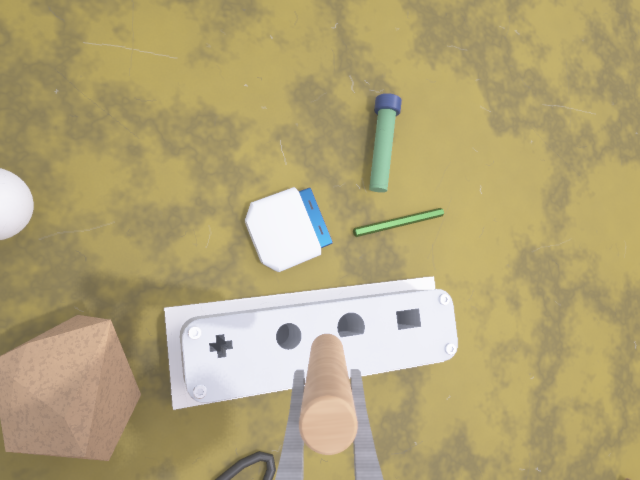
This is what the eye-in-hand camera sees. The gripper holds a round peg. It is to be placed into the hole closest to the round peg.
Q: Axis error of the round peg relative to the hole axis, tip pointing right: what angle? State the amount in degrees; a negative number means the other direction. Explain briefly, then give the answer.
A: Tip at (327, 349)
50 mm back along its center line: (327, 388)
If it were straight, that would be at (389, 370)
The difference has a component of 58.4 px left
At about 3.72 px/mm, that's 58.4 / 3.72 = 15.7 mm
Its tail end leans asin(15.7 / 50) = 18° that way, so its tip points right
Answer: 18
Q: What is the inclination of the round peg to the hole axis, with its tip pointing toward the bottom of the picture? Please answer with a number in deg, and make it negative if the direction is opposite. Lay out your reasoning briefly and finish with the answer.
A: Tip at (327, 349)
50 mm back along its center line: (327, 388)
If it were straight, that would be at (389, 370)
The difference has a component of 16.2 px toward the bottom of the picture
At about 4.1 px/mm, that's 16.2 / 4.1 = 4.0 mm
Its tail end leans asin(4.0 / 50) = 5° that way, so its tip points toward the top of the picture
Answer: -5
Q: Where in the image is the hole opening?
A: (288, 336)
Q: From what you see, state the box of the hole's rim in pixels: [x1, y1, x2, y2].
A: [275, 322, 301, 349]
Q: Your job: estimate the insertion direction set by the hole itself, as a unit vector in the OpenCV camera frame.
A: [-0.30, 0.10, 0.95]
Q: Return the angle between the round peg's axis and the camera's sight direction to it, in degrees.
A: 11°
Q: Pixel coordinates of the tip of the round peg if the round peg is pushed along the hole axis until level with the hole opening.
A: (288, 336)
